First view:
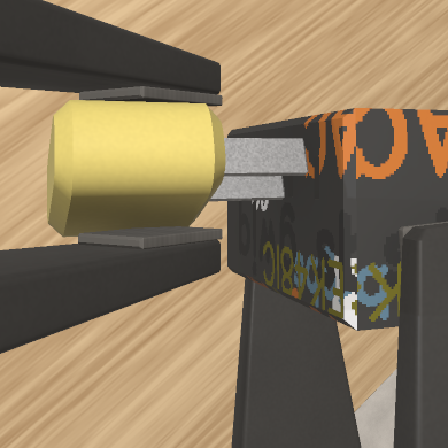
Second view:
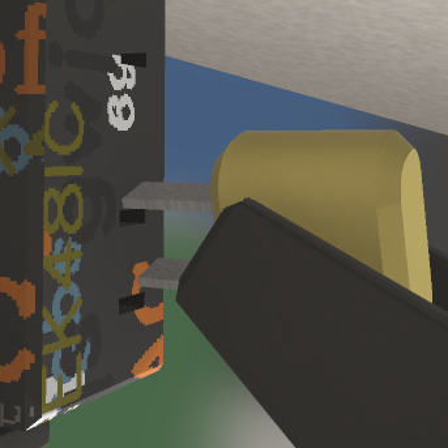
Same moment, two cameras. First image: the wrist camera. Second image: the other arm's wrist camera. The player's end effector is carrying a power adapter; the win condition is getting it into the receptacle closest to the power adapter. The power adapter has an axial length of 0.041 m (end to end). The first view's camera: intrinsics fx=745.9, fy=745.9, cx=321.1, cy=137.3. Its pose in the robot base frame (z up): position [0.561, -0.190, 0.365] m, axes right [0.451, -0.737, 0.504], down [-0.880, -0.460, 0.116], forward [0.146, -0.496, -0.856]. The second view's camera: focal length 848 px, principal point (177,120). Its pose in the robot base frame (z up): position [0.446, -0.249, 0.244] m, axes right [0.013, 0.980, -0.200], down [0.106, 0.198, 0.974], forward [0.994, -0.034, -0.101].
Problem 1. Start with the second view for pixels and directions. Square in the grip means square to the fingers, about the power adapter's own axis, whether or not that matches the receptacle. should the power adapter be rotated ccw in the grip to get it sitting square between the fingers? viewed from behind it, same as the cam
no
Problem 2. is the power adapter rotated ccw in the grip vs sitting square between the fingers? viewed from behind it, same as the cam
yes
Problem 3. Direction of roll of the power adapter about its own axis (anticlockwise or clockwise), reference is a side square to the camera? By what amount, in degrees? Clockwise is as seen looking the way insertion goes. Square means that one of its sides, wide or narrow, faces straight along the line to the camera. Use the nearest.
Anticlockwise, 28 degrees
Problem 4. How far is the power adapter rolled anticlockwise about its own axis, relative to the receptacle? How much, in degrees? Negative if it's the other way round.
21
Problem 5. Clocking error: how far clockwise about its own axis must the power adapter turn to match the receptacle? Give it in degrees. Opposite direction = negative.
21
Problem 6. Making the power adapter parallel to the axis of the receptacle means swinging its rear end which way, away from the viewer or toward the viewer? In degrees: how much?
0 degrees
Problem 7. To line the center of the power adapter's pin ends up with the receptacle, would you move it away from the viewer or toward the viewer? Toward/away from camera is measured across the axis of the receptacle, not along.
Toward
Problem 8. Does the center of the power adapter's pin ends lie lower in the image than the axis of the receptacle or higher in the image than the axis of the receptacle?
Higher
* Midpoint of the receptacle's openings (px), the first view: (303,177)
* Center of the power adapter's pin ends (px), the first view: (293,170)
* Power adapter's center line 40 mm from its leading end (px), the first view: (57,172)
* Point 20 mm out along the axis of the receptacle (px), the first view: (189,179)
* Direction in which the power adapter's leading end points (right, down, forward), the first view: [0.92, 0.01, 0.38]
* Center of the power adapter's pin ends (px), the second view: (139,233)
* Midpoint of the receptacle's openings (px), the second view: (132,260)
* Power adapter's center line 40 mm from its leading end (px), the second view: (408,249)
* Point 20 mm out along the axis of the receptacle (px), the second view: (256,269)
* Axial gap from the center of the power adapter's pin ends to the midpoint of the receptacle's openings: 0.3 mm
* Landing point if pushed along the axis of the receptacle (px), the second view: (137,233)
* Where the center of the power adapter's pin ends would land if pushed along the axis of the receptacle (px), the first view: (295,170)
